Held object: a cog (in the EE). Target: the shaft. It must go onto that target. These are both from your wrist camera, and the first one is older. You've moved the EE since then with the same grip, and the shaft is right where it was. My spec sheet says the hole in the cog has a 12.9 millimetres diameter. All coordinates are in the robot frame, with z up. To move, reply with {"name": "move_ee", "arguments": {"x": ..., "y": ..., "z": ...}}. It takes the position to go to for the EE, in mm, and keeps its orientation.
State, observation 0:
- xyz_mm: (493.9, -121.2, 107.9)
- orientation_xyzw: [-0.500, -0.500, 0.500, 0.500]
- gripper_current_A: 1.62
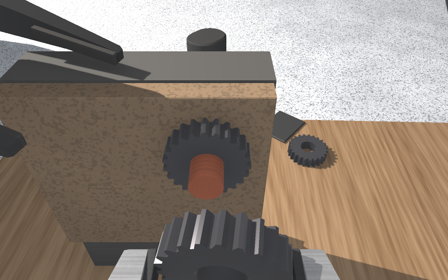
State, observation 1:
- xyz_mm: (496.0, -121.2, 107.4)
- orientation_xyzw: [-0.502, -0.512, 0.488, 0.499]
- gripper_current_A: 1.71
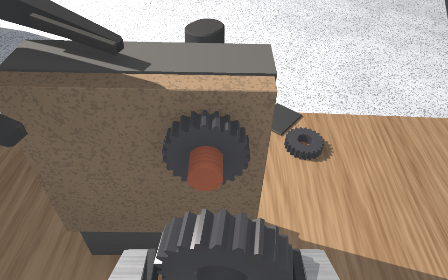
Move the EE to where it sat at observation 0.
{"name": "move_ee", "arguments": {"x": 493.9, "y": -121.2, "z": 107.9}}
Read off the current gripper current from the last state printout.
1.71 A
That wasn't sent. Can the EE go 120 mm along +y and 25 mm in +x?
{"name": "move_ee", "arguments": {"x": 521.0, "y": -1.2, "z": 107.4}}
